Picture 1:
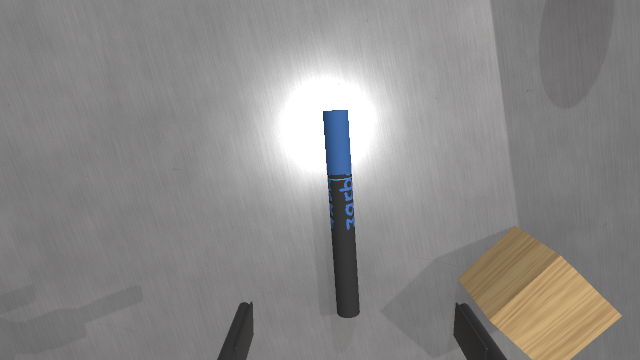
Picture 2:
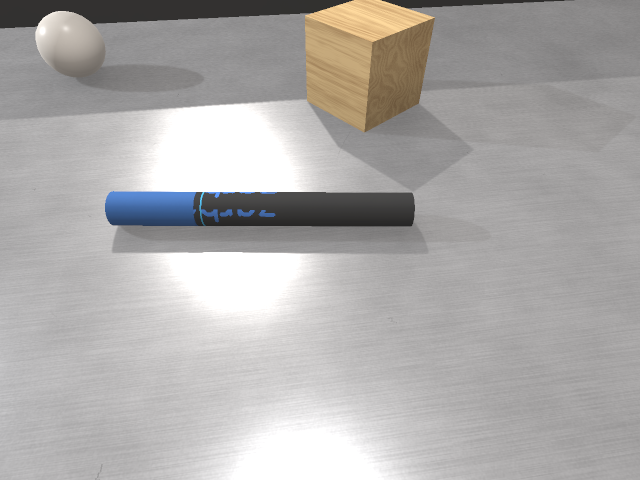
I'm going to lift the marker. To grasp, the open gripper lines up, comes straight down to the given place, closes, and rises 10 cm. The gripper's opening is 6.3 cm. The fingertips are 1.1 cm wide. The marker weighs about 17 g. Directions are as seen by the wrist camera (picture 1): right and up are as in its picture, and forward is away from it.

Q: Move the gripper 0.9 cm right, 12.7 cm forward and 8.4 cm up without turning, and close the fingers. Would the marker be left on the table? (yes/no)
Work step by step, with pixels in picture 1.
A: Open fingertips: (300, 115) and (399, 115)
Their height above the table: 0.8 cm
Way in: clear.
The fingers overlap it by 0.8 cm from their tips.
Width at the pads: 1.5 cm
Once gripped, the pads press on it head-on.
Weight: about 17 g
Center of mass: (342, 215), 6.6 cm horizontally from the middle of where it's gripped
The pads can hold that.
Answer: no

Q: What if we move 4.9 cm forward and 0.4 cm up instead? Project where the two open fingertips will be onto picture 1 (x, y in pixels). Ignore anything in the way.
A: (272, 270) and (416, 271)
